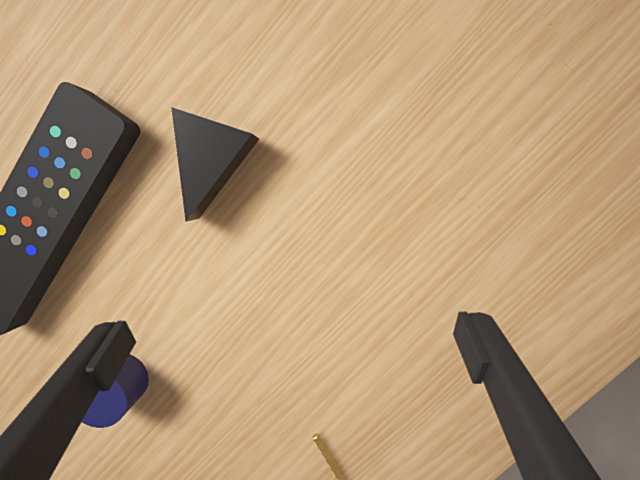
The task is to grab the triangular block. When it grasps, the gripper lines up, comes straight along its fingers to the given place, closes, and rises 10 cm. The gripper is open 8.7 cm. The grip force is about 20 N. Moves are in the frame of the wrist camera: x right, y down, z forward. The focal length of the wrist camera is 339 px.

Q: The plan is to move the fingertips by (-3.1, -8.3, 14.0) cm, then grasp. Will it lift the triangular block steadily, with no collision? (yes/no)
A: no

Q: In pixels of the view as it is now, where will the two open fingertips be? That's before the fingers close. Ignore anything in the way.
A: (199, 155) and (326, 150)
